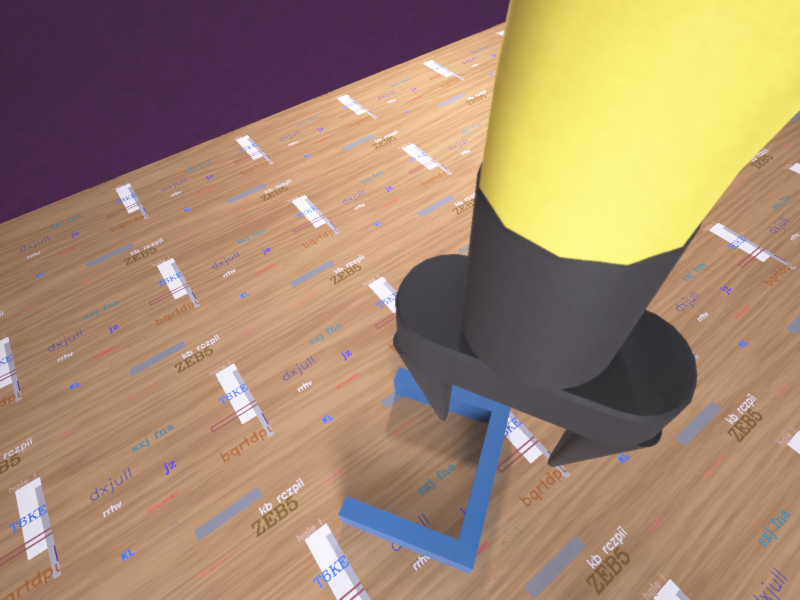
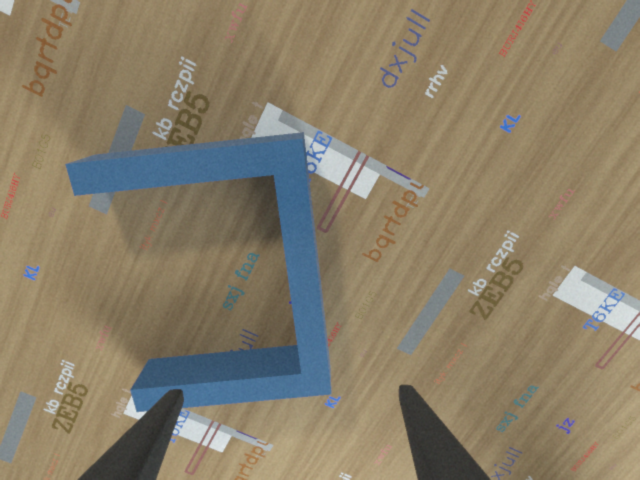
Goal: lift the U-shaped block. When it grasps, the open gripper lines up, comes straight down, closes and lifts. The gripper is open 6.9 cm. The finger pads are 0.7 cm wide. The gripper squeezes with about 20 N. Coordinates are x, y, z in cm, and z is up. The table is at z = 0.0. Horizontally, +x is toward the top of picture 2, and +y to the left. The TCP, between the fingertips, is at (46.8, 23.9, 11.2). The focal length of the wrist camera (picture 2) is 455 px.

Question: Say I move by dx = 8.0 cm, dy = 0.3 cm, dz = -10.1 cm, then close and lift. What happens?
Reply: The fingers miss it, and close on air.
